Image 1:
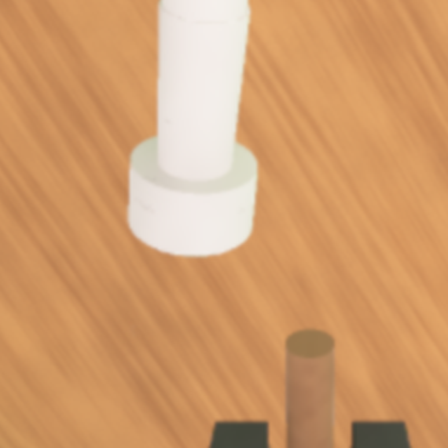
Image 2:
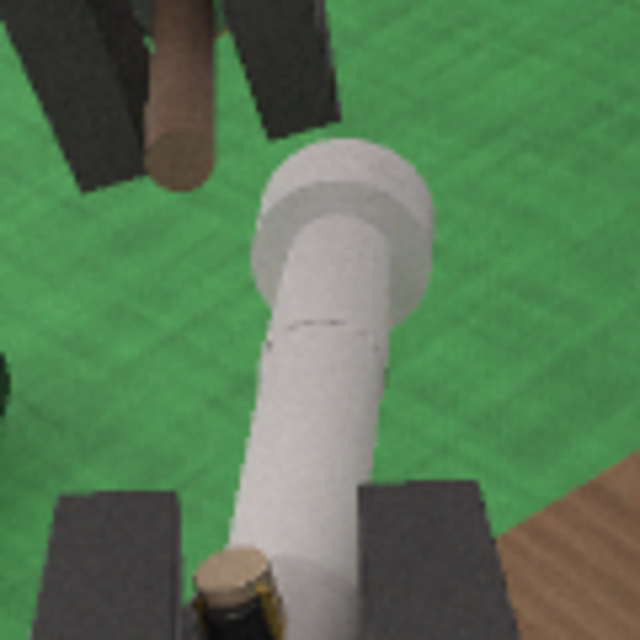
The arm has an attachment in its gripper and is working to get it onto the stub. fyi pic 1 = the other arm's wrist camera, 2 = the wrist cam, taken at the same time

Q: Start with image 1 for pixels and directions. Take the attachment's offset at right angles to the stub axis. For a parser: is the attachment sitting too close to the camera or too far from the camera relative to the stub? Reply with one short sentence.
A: It is too far from the camera.
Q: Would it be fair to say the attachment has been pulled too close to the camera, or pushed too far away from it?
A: pushed
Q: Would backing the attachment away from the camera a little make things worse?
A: Yes
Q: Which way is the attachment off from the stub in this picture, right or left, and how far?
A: Left, 13.6 mm
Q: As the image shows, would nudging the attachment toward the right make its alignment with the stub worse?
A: No
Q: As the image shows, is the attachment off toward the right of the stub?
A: No
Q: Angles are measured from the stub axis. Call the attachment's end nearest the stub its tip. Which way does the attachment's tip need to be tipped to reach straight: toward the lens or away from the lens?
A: Toward the lens, by 2°.
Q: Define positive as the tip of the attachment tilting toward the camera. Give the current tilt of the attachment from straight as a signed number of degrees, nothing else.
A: -2
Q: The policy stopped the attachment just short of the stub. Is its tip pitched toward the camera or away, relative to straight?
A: Its tip is pitched away from the camera.
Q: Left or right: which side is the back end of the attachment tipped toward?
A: Right
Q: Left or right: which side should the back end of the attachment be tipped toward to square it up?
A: Left
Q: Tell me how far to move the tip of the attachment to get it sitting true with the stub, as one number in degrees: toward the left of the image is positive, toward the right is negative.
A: -6°
